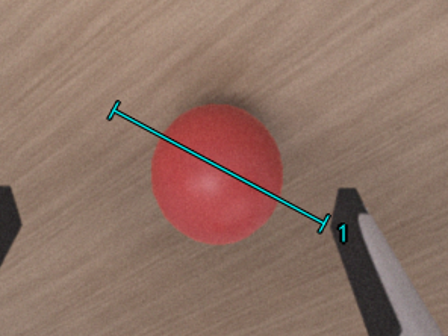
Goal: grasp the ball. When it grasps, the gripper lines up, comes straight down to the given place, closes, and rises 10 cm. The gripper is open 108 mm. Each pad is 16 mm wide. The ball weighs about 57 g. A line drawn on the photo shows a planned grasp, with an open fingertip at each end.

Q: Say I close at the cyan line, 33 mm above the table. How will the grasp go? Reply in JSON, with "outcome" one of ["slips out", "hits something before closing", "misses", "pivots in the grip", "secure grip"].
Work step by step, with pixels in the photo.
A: Open fingertips: (113, 110) and (324, 223)
Way in: clear.
The fingers overlap it by 23 mm from their tips.
Width at the pads: 54 mm
Once gripped, the pads press on it about 10° from head-on.
Weight: about 57 g
Center of mass: (216, 169), 6 mm horizontally from the middle of where it's gripped
The pads can hold that.
Answer: {"outcome": "secure grip"}
